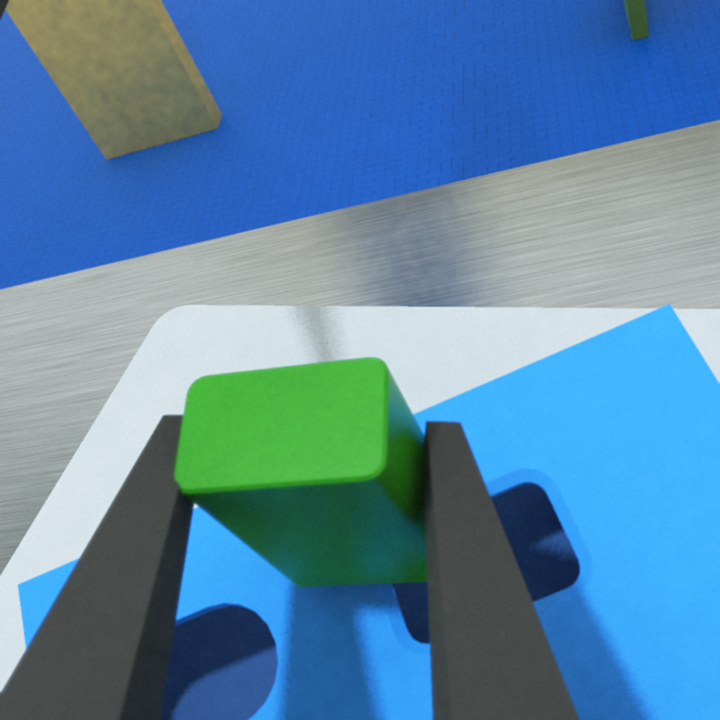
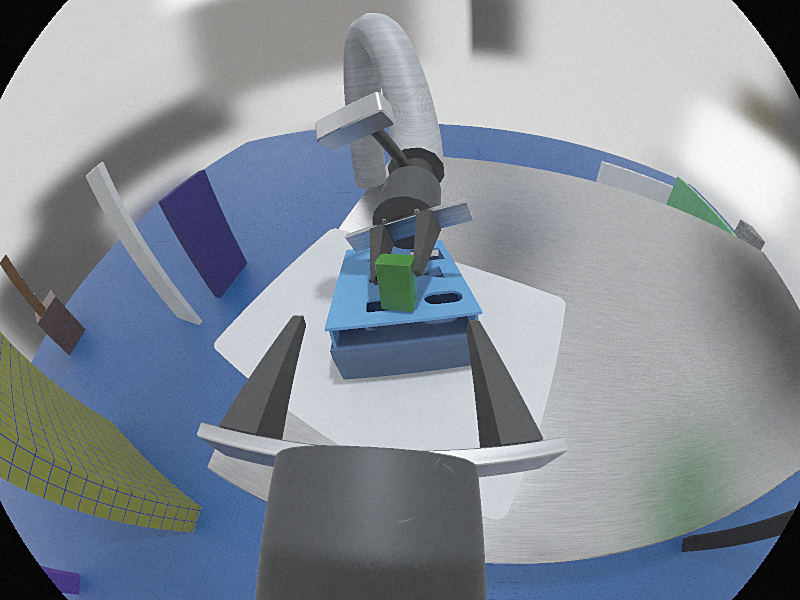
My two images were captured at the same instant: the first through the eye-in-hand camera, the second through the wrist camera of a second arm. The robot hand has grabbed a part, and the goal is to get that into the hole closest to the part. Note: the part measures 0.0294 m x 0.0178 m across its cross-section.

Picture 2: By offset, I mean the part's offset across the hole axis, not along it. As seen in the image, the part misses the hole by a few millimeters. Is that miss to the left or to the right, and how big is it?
To the right, 15 mm
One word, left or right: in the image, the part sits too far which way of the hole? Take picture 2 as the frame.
right
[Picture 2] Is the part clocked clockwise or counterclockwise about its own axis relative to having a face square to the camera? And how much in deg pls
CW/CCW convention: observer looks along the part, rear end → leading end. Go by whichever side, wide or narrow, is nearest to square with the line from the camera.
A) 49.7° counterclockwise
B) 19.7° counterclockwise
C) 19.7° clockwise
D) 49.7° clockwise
C
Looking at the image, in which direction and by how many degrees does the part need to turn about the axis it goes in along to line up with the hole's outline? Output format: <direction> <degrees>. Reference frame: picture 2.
counterclockwise 20.2
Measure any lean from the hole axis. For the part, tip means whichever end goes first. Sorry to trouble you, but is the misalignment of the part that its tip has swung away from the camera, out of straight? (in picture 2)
Yes
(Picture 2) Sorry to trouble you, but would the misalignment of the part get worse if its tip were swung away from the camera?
Yes
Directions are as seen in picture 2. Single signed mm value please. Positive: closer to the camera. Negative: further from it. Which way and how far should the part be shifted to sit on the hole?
-10
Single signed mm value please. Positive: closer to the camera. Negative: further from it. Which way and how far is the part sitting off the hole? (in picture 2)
10
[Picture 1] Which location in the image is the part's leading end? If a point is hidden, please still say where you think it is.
(372, 534)
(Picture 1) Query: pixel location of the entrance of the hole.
(476, 559)
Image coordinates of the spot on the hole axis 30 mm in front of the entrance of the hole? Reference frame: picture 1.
(446, 510)
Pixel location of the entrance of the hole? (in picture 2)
(382, 303)
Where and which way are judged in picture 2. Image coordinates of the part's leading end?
(399, 304)
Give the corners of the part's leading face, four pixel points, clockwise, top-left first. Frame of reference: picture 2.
(387, 297), (417, 300), (412, 312), (381, 308)
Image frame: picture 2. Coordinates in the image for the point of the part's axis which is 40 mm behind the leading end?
(395, 264)
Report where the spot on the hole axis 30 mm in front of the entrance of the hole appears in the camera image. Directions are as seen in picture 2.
(378, 274)
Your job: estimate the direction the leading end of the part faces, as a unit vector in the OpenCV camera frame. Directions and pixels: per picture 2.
[0.08, 0.80, 0.59]
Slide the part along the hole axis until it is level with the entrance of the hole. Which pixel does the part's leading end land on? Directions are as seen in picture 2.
(399, 307)
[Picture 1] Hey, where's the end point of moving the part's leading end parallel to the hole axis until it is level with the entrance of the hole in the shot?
(376, 539)
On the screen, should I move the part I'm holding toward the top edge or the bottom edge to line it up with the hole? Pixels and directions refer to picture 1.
bottom
